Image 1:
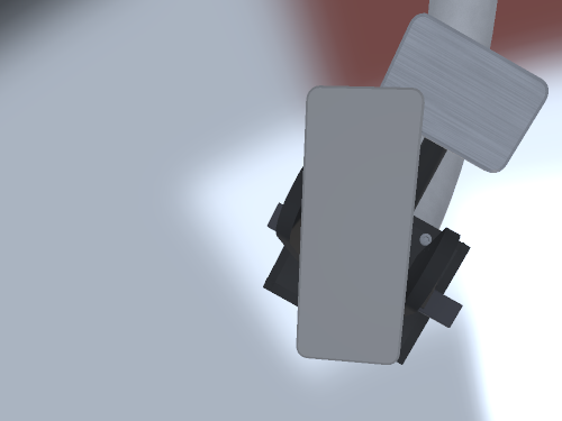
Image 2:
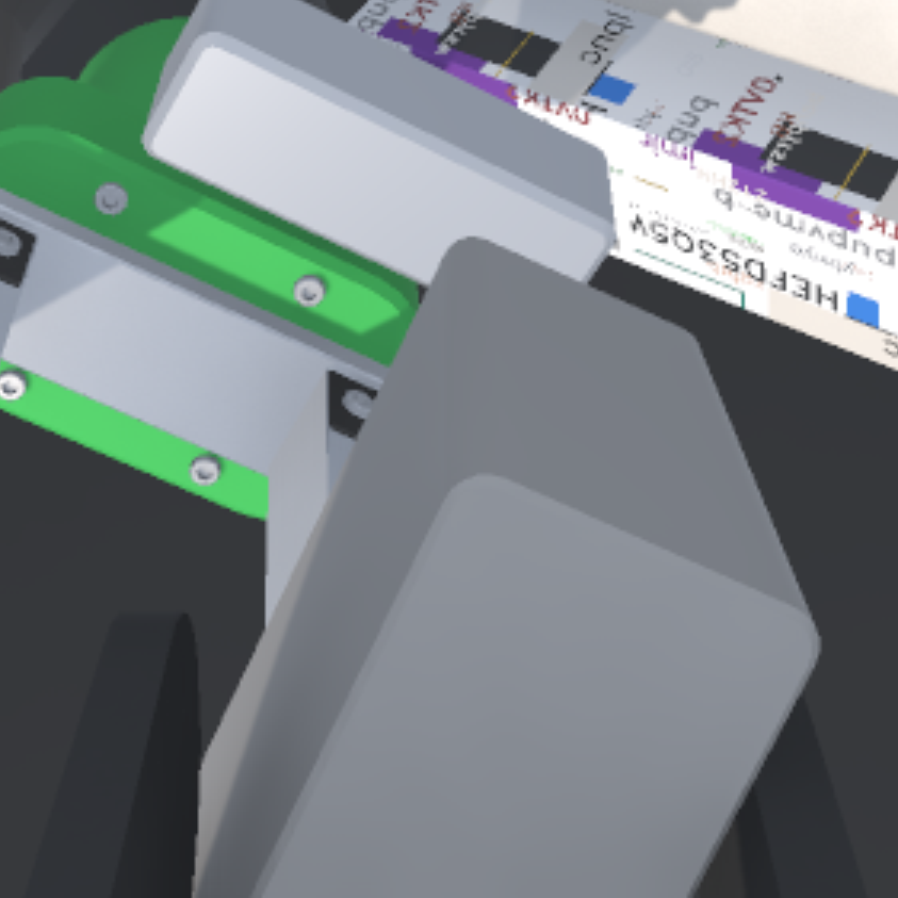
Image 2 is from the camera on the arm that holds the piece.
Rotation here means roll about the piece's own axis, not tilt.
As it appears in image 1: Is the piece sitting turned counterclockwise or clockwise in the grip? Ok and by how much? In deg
Counterclockwise, 25 deg
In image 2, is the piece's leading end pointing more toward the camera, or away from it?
Away
